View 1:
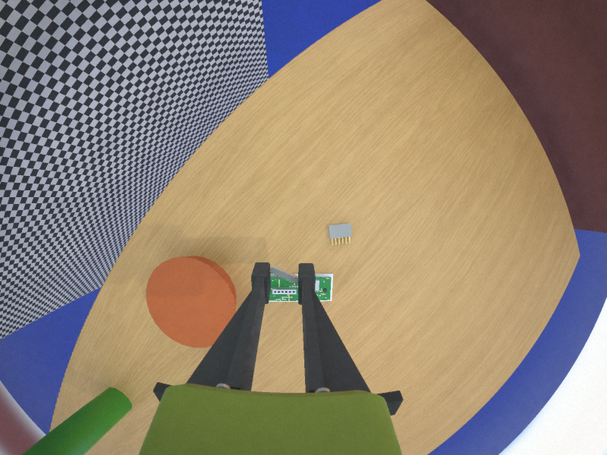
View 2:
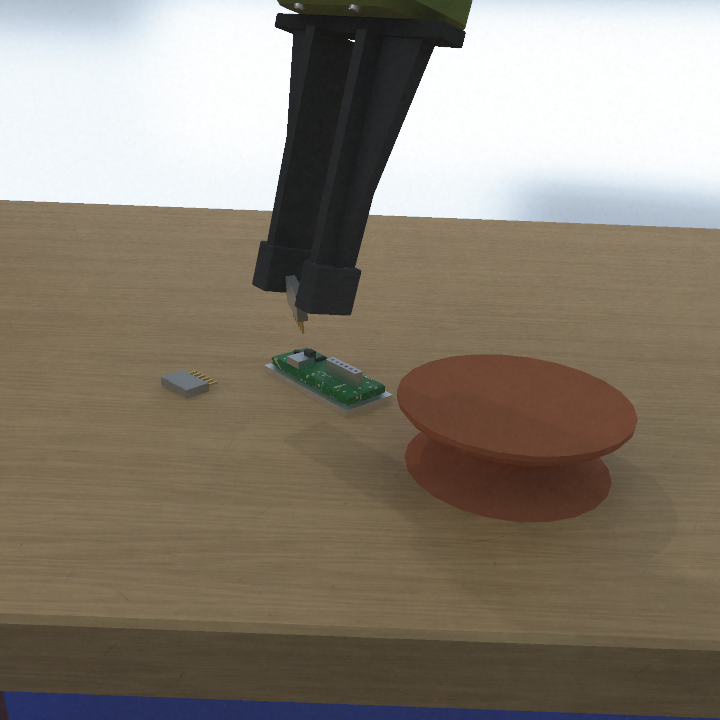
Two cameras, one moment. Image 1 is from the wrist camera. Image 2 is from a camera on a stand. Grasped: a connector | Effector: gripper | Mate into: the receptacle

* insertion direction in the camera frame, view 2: [-0.04, 0.92, 0.38]
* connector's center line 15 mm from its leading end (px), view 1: (284, 274)
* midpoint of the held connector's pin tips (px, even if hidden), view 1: (284, 271)
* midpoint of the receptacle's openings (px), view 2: (343, 365)
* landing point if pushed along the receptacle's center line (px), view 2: (298, 378)
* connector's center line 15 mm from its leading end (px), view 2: (296, 293)
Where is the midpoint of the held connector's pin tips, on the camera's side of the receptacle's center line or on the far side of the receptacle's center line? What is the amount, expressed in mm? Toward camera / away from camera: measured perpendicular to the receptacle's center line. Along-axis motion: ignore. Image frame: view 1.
camera's side, 26.7 mm
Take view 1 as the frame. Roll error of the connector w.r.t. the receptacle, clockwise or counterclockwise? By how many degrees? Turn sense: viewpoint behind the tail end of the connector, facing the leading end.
clockwise, 24°
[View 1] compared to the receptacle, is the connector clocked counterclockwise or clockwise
clockwise
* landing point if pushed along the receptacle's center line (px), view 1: (284, 264)
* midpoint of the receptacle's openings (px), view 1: (284, 291)
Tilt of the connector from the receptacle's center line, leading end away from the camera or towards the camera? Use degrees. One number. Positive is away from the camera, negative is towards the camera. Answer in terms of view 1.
7
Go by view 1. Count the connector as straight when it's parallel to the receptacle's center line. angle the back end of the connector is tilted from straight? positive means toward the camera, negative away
+7°
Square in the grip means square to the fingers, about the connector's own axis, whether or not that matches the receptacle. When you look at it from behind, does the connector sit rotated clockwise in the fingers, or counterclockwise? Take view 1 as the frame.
clockwise
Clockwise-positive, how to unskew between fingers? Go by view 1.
-24°
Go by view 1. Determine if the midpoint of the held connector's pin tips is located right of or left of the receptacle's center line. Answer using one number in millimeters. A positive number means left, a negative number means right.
-0.8
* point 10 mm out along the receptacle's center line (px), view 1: (284, 295)
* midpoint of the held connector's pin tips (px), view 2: (298, 324)
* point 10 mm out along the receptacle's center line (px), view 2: (344, 345)
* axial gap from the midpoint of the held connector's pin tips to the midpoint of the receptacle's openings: 25.9 mm
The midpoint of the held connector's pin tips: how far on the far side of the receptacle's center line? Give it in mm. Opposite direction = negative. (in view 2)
-16.3
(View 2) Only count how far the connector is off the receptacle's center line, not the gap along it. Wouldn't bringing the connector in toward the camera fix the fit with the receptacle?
No
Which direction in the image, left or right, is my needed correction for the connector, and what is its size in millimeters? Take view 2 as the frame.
Right, 21.1 mm
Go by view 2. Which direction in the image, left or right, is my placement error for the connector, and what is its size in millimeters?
Left, 21.1 mm
